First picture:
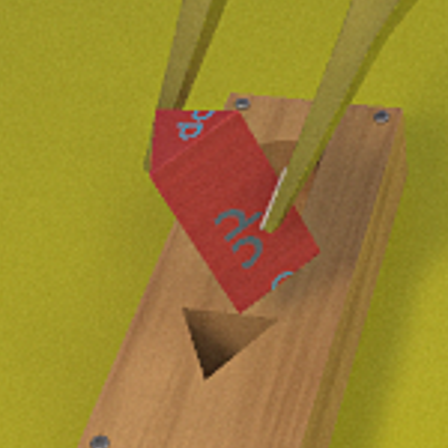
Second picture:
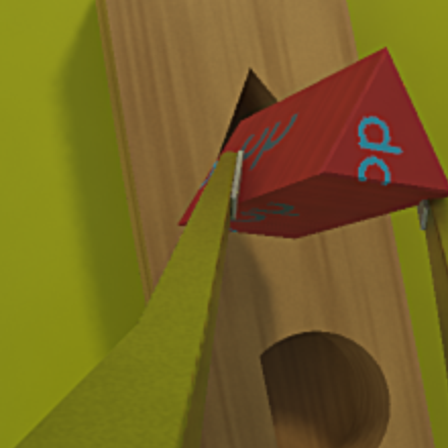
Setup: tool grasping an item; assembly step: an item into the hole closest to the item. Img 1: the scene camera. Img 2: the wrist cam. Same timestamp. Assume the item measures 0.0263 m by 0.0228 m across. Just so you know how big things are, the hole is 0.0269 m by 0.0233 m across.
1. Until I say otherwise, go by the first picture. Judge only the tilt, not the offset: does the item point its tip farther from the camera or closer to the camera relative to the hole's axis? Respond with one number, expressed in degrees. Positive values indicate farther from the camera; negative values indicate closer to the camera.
-6
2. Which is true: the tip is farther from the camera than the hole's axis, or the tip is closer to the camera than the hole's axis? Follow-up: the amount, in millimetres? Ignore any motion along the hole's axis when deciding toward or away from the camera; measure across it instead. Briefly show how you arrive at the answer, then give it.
The first picture: tip at [267, 271], hole at [222, 335]
The second picture: tip at [237, 195], hole at [263, 136]
Let g be the gap along the axis, d the offset away from the first picture's camera, and s the offset to the right in the first picture
s ≈ 14.5 mm
In the first picture it looks 13.8 mm out along the axis: 0.67 g + 0.74 d - 0.02 s = 13.8
In the second picture it looks 6.2 mm across the axis (down is positive): 1.0 d - 0.08 s = 6.2
Solving: g = 12.9 mm, d = 7.4 mm
So: Farther, 7.4 mm
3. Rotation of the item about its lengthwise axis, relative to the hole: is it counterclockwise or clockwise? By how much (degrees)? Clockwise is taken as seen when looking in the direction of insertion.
Clockwise, 14 degrees
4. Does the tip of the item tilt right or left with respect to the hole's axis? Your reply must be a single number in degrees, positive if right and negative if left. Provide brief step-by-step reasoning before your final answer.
Tip at [267, 271]
30 mm back along its center line: [217, 189]
If it were straight, that would be at [253, 186]
The difference has a component of 36.6 px left
At about 4.1 px/mm, that's 36.6 / 4.1 = 8.9 mm
Its rear end leans asin(8.9 / 30) = 17° that way, so its tip points right
So: 17
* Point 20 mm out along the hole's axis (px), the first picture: [211, 282]
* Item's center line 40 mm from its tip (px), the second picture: [353, 151]
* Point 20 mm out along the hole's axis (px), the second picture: [284, 120]
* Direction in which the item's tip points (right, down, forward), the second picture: [-0.53, 0.26, 0.81]
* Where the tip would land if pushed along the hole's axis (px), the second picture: [226, 201]
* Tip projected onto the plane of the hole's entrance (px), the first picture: [273, 304]
